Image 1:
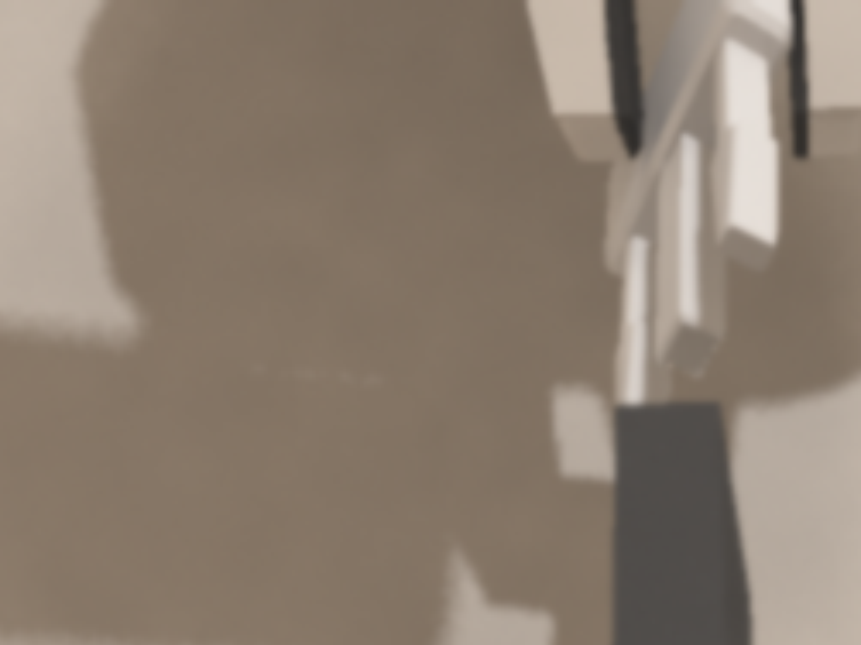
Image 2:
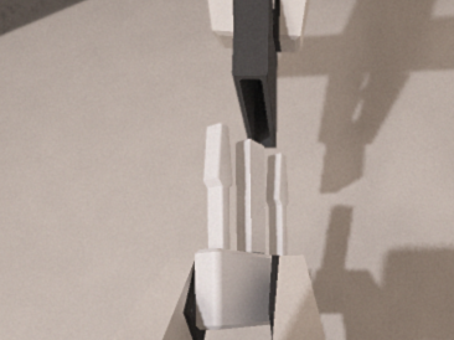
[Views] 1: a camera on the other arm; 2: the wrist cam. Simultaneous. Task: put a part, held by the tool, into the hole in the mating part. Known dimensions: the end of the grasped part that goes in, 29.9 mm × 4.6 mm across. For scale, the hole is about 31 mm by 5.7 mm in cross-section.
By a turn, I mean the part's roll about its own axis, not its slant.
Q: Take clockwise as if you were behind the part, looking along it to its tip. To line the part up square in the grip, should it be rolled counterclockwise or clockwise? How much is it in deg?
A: clockwise, 31.2°
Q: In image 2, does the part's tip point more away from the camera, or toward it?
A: away
